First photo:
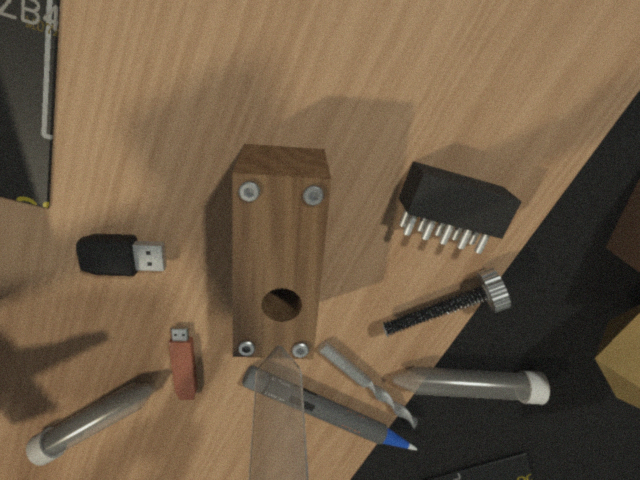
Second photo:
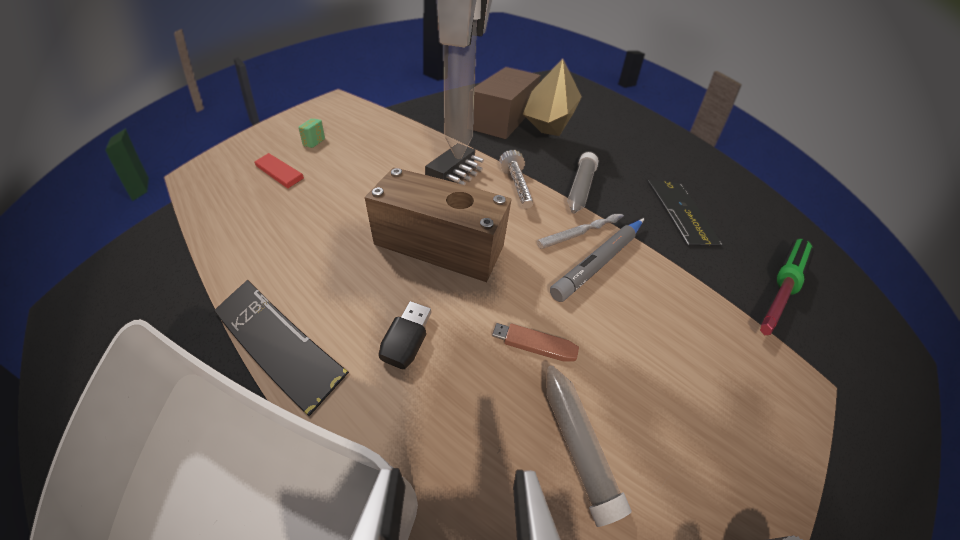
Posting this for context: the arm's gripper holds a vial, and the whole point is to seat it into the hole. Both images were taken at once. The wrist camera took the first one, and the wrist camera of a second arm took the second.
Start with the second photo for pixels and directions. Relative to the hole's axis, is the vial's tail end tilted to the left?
yes

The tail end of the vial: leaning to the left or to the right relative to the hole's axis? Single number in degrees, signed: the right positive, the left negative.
-2

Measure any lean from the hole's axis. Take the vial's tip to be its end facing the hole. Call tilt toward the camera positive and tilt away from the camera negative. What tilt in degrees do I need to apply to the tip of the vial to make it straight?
-2°

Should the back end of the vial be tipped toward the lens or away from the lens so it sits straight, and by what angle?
Toward the lens, 2°
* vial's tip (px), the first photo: [278, 349]
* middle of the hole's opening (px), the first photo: [281, 305]
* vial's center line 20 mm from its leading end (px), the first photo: [278, 396]
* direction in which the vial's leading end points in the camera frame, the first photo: [-0.07, -0.40, 0.91]
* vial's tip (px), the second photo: [458, 157]
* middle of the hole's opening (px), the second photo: [460, 200]
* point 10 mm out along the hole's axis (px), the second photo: [460, 185]
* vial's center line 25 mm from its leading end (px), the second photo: [458, 110]
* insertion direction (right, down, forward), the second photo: [-0.07, 0.64, 0.76]
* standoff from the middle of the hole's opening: 26.8 mm
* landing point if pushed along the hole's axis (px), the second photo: [456, 199]
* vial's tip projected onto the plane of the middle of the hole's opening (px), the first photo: [281, 301]

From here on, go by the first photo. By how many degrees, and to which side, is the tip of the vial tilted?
2° to the left
